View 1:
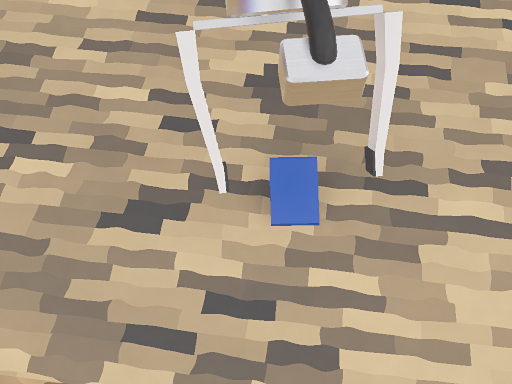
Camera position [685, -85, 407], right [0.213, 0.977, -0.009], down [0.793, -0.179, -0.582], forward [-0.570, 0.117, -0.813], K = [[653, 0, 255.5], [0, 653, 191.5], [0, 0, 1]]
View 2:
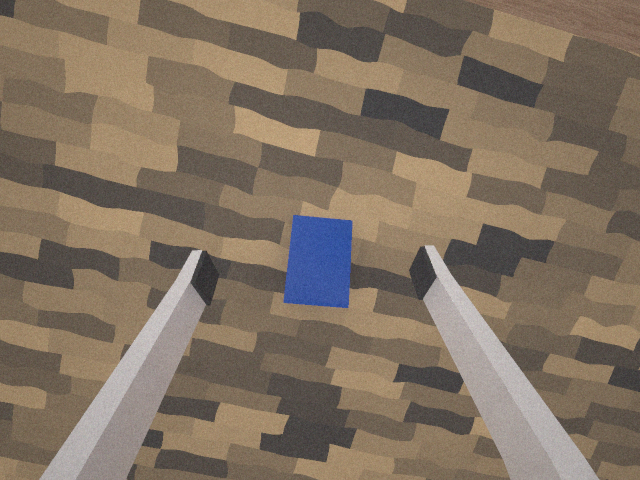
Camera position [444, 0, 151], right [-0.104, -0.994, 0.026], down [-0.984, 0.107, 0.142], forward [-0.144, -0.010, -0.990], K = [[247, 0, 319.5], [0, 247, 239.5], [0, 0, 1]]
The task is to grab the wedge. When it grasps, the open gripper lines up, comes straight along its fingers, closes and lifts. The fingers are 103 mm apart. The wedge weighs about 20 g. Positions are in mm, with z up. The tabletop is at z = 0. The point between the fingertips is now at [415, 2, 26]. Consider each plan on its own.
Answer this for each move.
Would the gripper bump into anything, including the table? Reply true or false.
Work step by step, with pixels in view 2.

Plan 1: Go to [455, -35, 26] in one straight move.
Path of the gripper's tip: [314, 260] to [380, 174]
Height above the table: 26 mm to 26 mm
Nothing is in the way.
Answer: false

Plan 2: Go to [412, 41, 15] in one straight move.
Path of the gripper's tip: [314, 260] to [246, 268]
Height above the table: 26 mm to 15 mm
After 34 mm, a finger hits the wedge at [349, 270].
Answer: true
